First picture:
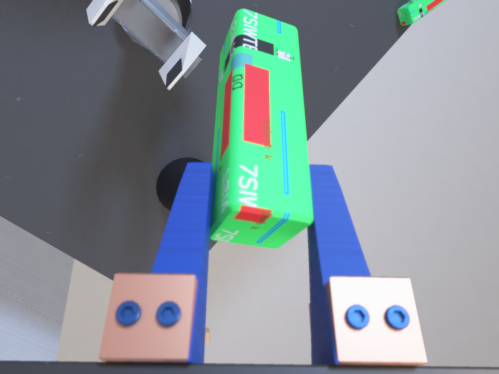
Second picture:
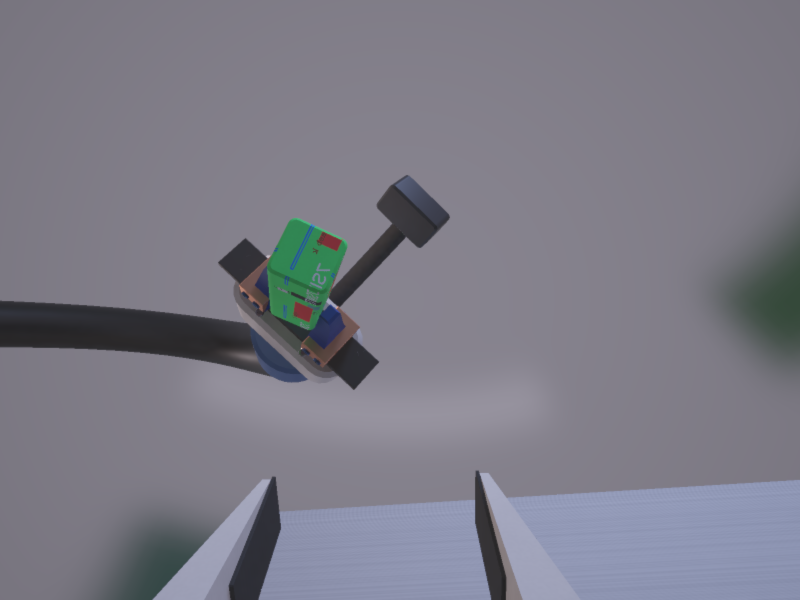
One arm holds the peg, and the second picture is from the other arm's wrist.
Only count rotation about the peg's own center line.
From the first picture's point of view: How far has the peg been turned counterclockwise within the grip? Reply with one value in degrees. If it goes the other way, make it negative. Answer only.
-20
